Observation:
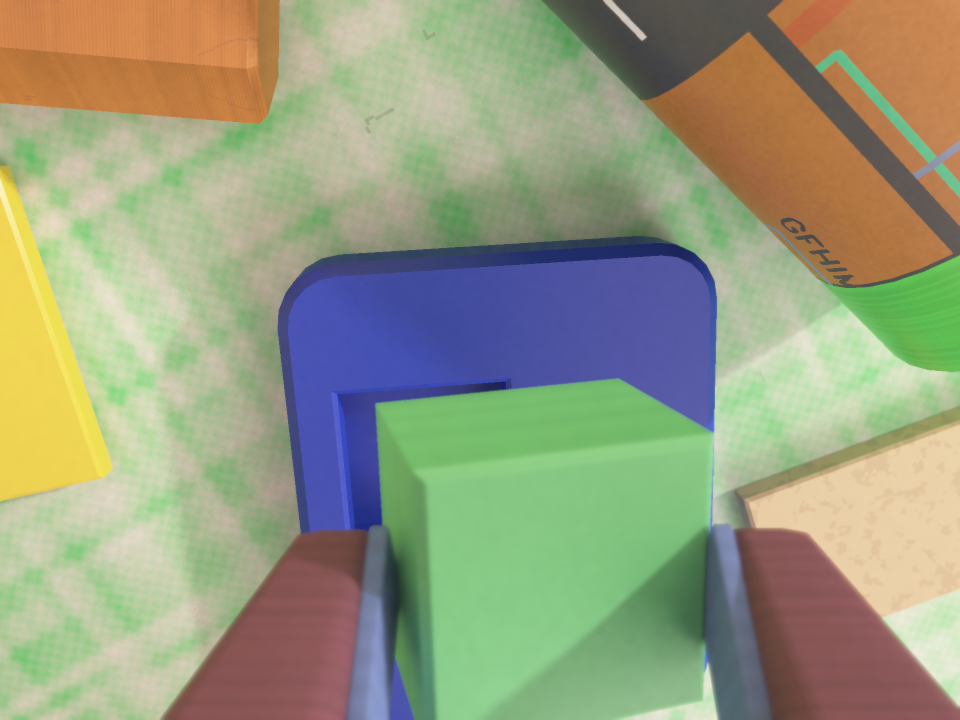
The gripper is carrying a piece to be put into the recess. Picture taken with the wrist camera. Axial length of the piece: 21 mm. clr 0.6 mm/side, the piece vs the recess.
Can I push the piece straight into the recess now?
No. Swing the piece's back end 10° to the left, pivoting on its leading end. Shift the piece 0.0085 m to the left and 0.0129 m away from the viewer. Then push it straight in.
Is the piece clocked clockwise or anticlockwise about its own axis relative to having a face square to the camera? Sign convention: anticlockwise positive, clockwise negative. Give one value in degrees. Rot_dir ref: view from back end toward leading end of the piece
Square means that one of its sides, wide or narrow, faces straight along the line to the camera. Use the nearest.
-33
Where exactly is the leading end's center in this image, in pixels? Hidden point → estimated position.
[501, 505]
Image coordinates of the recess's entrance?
[427, 468]
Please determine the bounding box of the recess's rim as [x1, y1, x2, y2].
[336, 382, 513, 551]
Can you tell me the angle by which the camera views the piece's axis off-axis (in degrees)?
28
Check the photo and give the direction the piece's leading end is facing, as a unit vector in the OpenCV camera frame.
[-0.26, -0.22, 0.94]
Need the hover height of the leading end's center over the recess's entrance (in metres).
0.0465
